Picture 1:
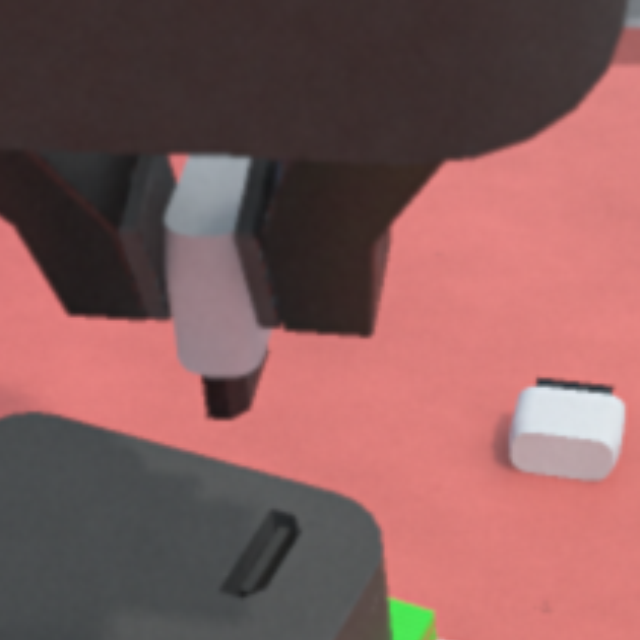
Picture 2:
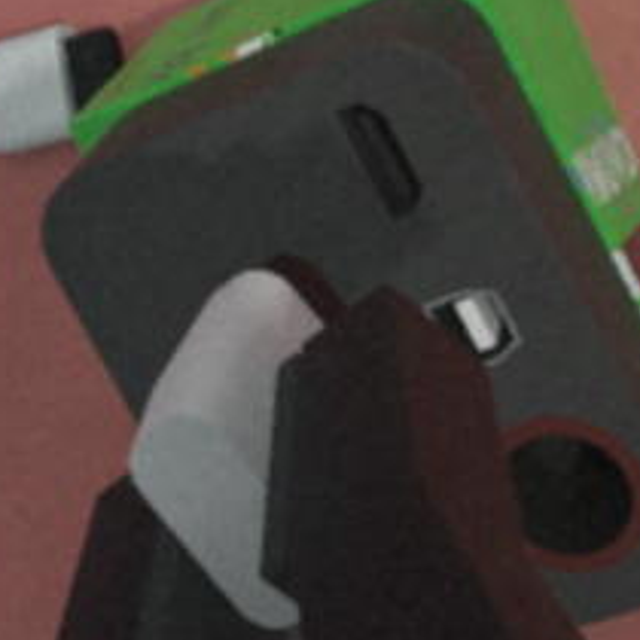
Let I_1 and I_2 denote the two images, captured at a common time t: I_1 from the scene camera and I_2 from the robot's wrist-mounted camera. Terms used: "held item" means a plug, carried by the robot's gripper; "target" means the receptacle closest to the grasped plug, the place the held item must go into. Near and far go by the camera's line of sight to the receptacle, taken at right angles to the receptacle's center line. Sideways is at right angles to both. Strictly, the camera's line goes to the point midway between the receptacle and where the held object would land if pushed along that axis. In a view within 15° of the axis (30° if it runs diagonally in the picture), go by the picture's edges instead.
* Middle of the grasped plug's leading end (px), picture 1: (240, 380)
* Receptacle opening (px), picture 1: (264, 554)
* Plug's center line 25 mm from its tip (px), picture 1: (220, 208)
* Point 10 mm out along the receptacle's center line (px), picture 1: (255, 500)
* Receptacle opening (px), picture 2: (383, 158)
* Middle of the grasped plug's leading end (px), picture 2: (325, 310)
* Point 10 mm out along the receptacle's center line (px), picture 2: (365, 201)
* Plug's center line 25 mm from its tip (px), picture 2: (243, 490)
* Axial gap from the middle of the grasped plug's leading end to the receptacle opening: 30.8 mm
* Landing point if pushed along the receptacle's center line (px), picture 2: (389, 157)
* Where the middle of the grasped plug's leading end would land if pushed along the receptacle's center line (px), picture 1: (268, 557)

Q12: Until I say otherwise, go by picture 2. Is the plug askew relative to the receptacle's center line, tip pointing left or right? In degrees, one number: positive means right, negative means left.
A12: 1

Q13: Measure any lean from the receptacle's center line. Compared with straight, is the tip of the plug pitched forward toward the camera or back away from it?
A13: The tip is pitched back away from the camera.

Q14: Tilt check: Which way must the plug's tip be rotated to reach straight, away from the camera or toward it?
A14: The tip must be rotated 2° toward the camera.

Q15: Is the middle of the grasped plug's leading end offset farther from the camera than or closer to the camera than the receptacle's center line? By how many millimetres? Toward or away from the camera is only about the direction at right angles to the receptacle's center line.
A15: Closer, 0.4 mm

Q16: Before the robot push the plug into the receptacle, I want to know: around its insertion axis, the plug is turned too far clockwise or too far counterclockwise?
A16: Too far counterclockwise

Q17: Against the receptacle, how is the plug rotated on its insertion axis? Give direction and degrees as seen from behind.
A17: Anticlockwise 14°
